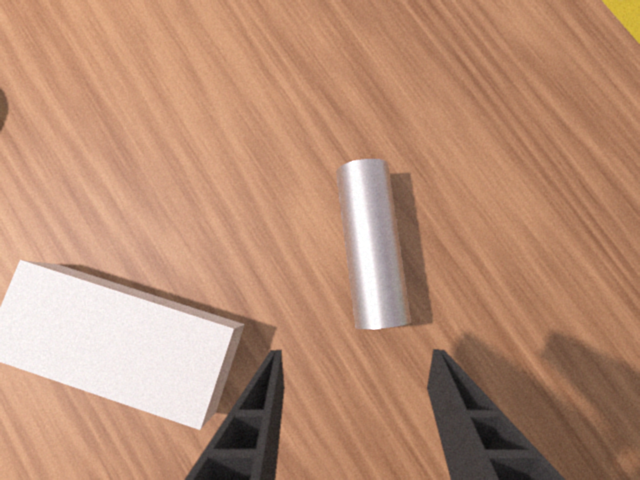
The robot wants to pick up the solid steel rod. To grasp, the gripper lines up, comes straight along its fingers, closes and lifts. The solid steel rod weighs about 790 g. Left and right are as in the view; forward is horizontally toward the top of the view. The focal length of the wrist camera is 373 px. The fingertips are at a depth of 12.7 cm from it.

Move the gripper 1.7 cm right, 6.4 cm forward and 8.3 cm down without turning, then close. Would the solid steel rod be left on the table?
Yes.

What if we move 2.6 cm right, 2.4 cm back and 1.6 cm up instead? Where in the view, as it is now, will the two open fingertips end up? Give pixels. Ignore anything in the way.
(364, 466) and (538, 467)

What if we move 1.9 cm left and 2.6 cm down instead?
(243, 356) and (365, 355)

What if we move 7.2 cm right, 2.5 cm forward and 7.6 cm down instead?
(430, 293) and (521, 293)

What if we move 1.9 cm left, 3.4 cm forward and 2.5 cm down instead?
(245, 272) and (364, 271)

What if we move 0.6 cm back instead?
(283, 388) and (430, 388)

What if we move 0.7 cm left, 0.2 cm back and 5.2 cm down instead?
(281, 350) and (385, 350)

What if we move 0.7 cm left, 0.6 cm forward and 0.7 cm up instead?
(260, 353) and (414, 353)
